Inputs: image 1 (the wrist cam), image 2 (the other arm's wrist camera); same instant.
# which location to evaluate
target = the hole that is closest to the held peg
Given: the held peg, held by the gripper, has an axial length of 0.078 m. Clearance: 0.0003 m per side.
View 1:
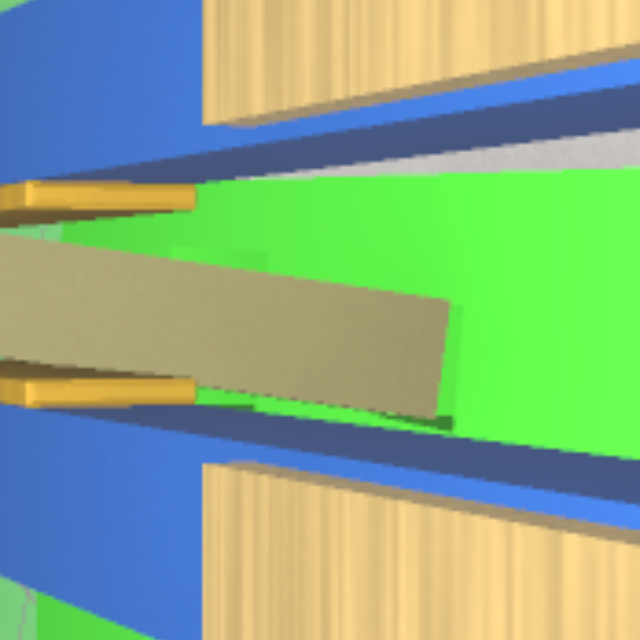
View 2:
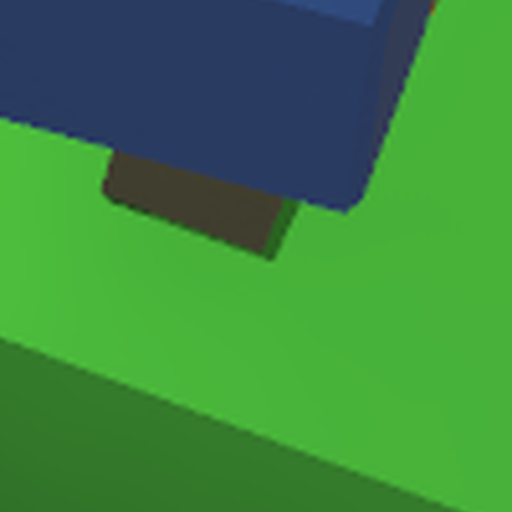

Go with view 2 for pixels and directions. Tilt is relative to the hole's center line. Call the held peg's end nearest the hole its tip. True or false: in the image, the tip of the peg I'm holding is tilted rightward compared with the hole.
False

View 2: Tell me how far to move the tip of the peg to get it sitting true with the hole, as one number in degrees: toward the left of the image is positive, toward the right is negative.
-6°

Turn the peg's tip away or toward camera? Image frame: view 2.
toward

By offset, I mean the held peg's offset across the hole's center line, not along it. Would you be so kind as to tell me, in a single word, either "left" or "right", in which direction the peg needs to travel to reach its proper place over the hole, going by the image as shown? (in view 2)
right

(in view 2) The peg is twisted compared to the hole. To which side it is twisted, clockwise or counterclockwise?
Counterclockwise
